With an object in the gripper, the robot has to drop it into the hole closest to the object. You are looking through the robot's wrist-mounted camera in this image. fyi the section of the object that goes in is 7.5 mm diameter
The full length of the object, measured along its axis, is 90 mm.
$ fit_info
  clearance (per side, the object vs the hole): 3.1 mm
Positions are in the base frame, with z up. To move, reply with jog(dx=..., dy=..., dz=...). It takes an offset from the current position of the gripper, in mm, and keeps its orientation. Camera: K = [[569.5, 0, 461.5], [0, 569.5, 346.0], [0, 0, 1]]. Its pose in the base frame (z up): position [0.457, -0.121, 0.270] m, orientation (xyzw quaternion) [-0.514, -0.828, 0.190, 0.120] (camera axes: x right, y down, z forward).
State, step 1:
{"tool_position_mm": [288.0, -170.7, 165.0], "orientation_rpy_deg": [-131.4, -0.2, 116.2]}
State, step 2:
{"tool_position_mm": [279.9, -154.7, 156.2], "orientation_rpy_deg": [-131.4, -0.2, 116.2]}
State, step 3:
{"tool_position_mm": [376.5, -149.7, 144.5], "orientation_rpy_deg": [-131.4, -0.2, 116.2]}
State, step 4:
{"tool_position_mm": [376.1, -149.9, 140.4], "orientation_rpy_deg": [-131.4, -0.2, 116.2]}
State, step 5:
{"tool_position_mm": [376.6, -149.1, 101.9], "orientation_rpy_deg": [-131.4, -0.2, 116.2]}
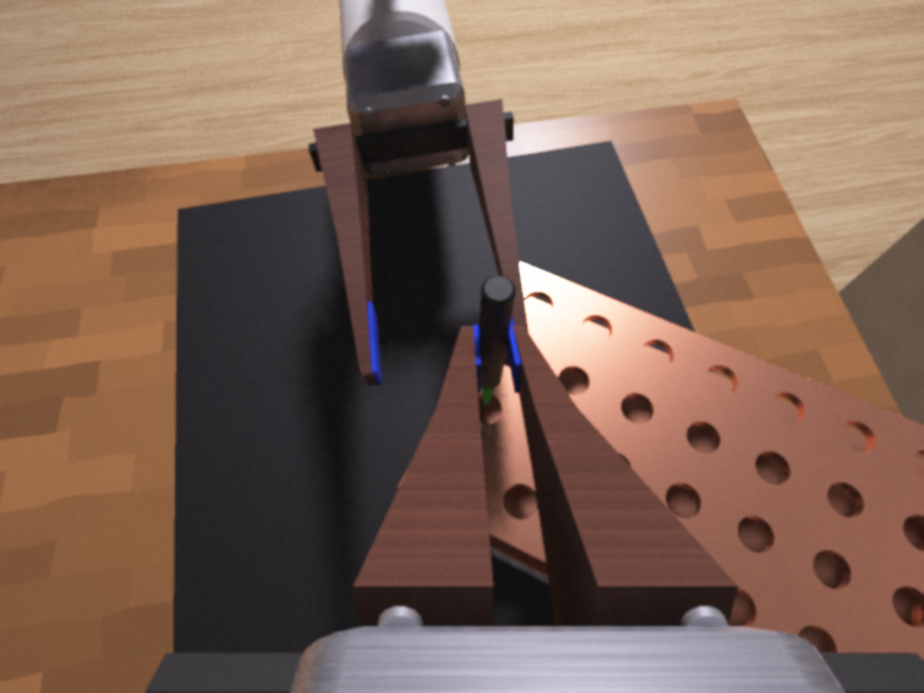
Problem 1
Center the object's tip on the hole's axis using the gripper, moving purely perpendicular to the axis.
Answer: jog(dx=1.3, dy=0.6, dz=0.0)
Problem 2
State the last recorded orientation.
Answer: [-131.4, -0.2, 116.2]
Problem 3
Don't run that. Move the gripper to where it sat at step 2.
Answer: jog(dx=-96.7, dy=-5.6, dz=54.3)
